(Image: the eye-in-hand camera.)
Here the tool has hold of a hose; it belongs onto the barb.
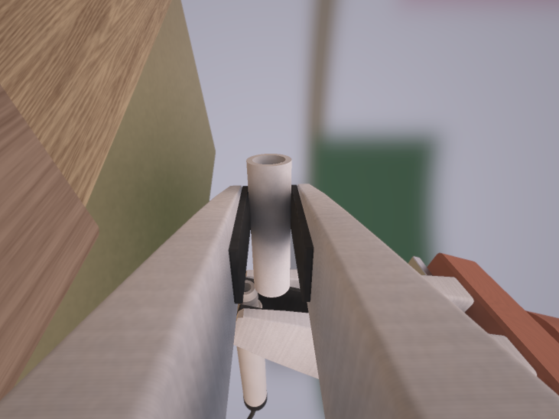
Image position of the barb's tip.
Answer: (245, 287)

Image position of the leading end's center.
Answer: (272, 284)

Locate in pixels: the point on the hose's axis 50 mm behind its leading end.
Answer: (269, 171)

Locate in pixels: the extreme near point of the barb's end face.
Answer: (245, 294)

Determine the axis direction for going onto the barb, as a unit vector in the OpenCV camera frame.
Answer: [0.02, 0.86, 0.50]

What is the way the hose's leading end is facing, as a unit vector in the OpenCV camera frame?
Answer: [0.02, 0.89, 0.46]

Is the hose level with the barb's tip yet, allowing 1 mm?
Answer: yes

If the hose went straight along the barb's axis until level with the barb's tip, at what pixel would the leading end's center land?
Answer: (272, 286)

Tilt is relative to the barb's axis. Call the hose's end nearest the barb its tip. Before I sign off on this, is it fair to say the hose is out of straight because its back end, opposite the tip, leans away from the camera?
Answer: Yes

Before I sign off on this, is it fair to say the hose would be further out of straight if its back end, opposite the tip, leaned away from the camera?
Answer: Yes

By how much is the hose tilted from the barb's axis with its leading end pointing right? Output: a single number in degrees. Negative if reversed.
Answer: 0
